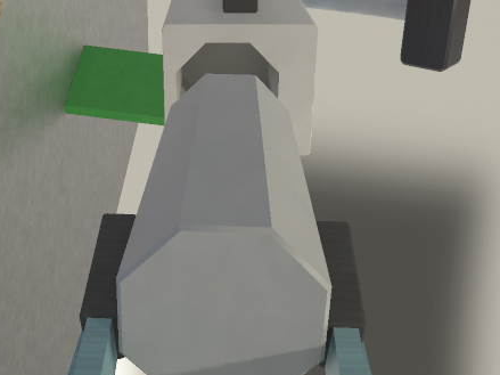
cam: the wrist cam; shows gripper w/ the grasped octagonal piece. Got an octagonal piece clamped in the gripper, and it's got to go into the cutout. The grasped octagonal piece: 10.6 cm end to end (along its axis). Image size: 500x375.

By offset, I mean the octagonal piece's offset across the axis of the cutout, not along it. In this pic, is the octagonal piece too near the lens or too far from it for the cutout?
Too near
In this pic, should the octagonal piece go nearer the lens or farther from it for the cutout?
Farther
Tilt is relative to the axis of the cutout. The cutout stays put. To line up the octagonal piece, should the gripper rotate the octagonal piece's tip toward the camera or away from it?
Rotate the tip 2° toward the camera.
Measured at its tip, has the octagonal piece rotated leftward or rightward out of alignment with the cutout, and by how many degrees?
Rightward, 2°
